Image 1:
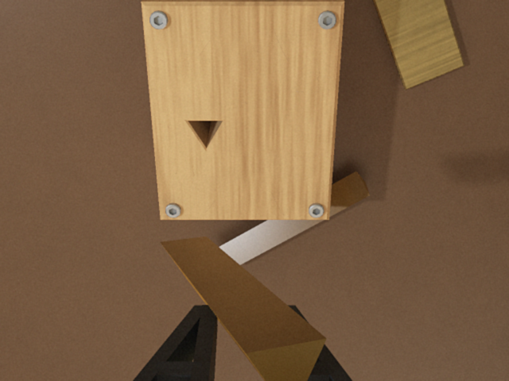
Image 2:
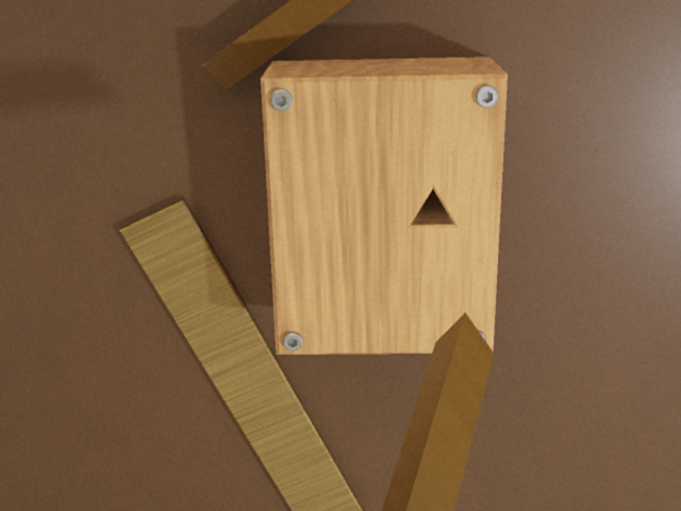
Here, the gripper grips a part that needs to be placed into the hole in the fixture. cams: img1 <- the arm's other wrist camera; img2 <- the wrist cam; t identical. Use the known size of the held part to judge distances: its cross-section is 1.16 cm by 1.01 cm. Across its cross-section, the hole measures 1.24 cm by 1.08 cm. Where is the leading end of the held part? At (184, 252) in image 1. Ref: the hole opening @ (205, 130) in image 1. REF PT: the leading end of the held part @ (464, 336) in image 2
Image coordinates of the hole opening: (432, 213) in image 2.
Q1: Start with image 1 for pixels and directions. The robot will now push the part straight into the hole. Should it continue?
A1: Not yet. Swing the part's back end 13° left and 25° away from the camera, pivoting on its leading end. Then push it straight in.
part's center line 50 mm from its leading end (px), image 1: (241, 316)
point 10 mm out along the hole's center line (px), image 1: (203, 142)
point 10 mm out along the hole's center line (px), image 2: (435, 225)
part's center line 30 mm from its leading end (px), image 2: (427, 464)
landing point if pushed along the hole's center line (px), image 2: (432, 213)
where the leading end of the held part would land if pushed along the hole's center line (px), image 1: (205, 130)
